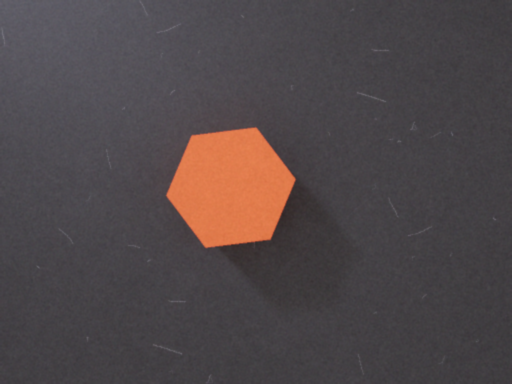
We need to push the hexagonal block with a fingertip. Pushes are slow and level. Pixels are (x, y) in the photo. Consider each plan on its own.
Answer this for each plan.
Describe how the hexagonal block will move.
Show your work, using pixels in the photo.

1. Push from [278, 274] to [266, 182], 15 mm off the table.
Center of mass: [232, 188]
Looking along the push, its line passes 16 mm right of the center of mass.
Pushing on the right turns it counterclockwise.
Answer: It slides, and turns counterclockwise by about 35° (seen from above).

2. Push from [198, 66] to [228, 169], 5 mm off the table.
Center of mass: [232, 188]
The line of the push goes through the center of mass.
That leaves almost no lever to turn it.
Answer: It slides along with almost no turn.

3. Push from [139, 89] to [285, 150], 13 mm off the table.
Center of mass: [232, 188]
Looking along the push, its line passes 25 mm left of the center of mass.
Pushing on the left turns it clockwise.
Answer: It slides, and turns clockwise by about 25° (seen from above).

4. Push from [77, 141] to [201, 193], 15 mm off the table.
Center of mass: [232, 188]
Looking along the push, its line passes 8 mm right of the center of mass.
Pushing on the right turns it counterclockwise.
Answer: It slides, and turns counterclockwise by about 10° (seen from above).

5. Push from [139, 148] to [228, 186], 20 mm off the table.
Center of mass: [232, 188]
The line of the push goes through the center of mass.
That leaves almost no lever to turn it.
Answer: It slides along with almost no turn.
